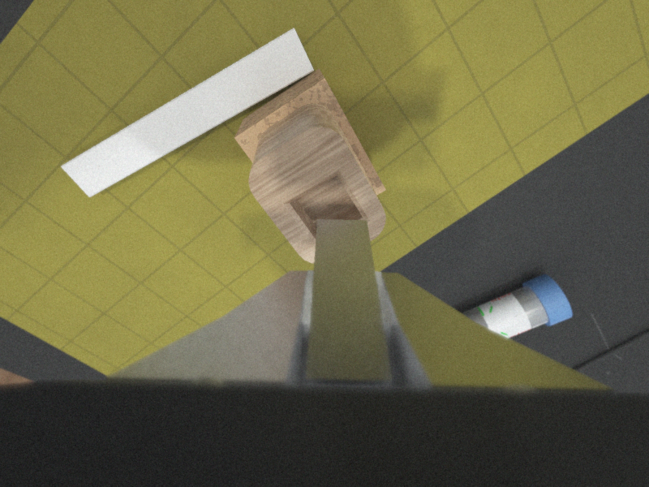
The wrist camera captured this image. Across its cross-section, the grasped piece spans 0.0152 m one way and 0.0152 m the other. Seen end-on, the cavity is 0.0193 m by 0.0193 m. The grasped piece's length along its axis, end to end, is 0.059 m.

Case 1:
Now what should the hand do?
Swing the grasped piece's back end 6 degrees right, pivoting on its tip. Twist it 31 degrees counterclockwise, as seen from its back end. Shift the grasped piece 2.7 mm left and 1.8 mm toward the camera. Then guide it straight in.
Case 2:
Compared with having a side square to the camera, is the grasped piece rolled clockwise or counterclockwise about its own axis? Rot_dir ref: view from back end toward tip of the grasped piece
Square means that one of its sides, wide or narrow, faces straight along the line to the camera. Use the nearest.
clockwise
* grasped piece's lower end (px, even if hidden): (341,239)
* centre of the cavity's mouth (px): (327,212)
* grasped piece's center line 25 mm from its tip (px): (342,290)
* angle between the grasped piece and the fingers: 7 degrees
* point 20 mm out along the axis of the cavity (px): (332,241)
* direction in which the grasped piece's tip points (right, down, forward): [0.02, -0.54, 0.84]
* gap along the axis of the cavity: 17.0 mm
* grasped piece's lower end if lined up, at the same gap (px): (331,236)
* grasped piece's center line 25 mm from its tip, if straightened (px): (352,287)
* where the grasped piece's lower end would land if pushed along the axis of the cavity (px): (335,215)
